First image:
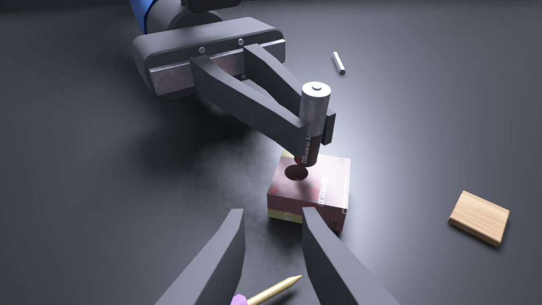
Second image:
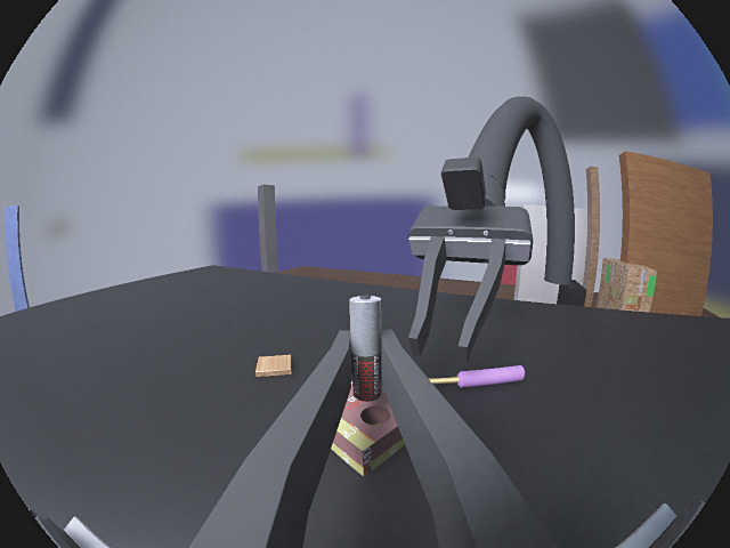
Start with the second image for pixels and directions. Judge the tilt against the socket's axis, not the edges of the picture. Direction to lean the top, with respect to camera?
Toward the camera.
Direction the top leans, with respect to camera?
Away from the camera.
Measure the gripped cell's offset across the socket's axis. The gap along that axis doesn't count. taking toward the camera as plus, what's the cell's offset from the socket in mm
-3.3 mm
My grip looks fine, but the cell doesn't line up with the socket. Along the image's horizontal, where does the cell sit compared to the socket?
To the left of it.
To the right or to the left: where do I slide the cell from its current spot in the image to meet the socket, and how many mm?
To the right, 4.1 mm
